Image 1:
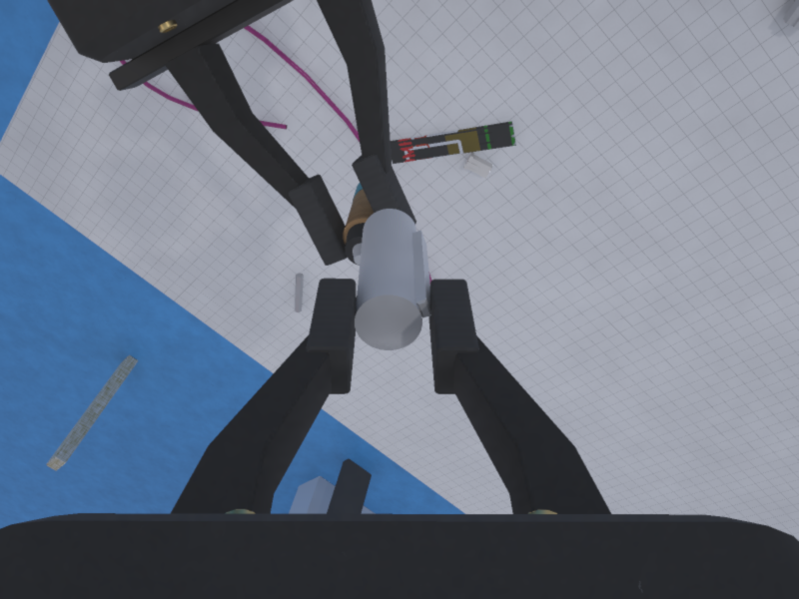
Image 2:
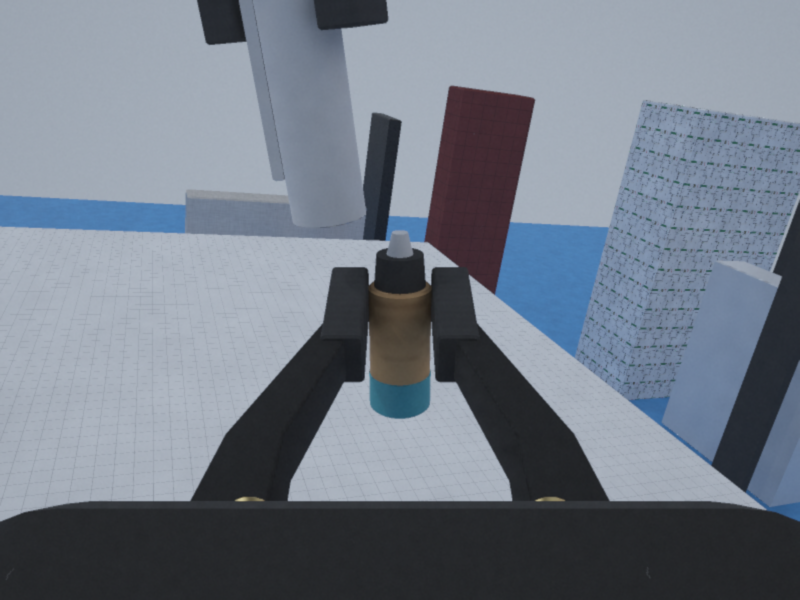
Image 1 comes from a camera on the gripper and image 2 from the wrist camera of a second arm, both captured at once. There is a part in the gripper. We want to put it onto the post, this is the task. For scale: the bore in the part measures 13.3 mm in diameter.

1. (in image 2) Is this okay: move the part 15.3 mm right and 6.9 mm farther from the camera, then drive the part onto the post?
Not yet. Tilt the part's rear end 6° right, pivoting on its leading end. Then make that move, and slide it straight on.
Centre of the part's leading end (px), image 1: (389, 232)
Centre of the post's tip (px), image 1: (359, 260)
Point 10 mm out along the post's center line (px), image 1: (355, 278)
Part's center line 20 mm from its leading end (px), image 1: (389, 267)
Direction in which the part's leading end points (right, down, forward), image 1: [-0.01, -0.55, 0.84]
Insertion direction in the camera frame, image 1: [0.08, -0.60, 0.80]
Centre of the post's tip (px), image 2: (399, 232)
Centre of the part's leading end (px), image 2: (329, 217)
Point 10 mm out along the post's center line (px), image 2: (399, 188)
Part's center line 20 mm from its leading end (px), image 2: (314, 121)
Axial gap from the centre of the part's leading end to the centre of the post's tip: 5.3 mm
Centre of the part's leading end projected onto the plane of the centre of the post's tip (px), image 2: (330, 241)
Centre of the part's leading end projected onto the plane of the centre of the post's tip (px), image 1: (391, 223)
